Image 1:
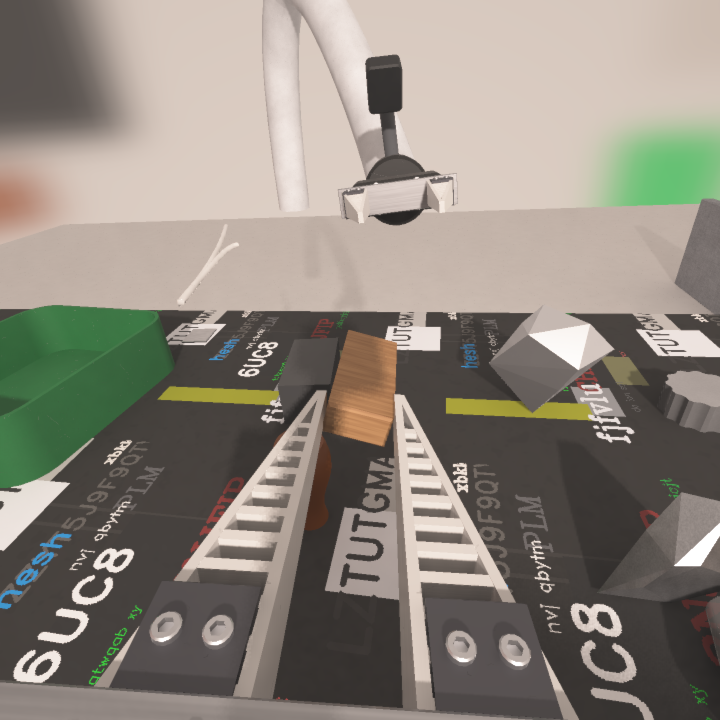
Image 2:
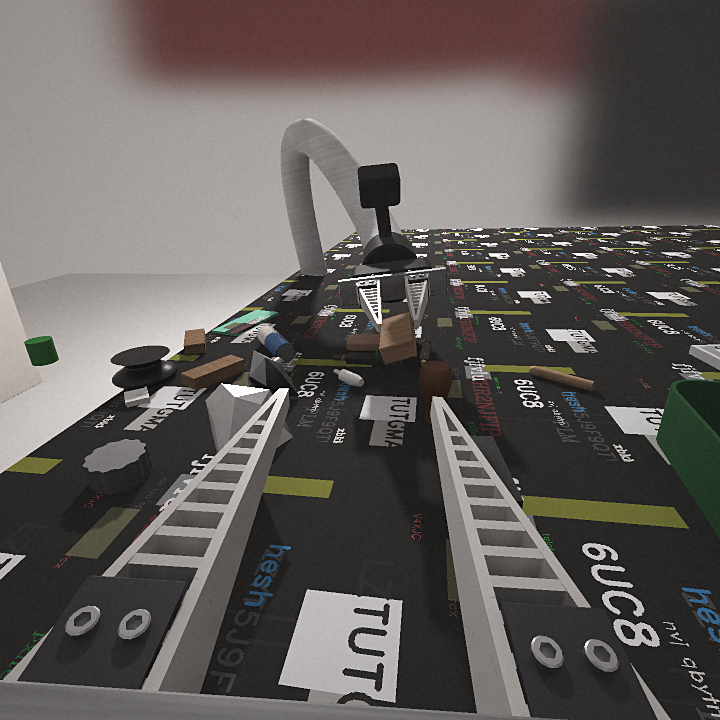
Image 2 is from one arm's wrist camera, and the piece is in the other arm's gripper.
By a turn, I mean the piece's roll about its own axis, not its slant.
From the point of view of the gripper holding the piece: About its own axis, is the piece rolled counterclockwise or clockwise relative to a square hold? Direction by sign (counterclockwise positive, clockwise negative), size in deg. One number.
-12.0
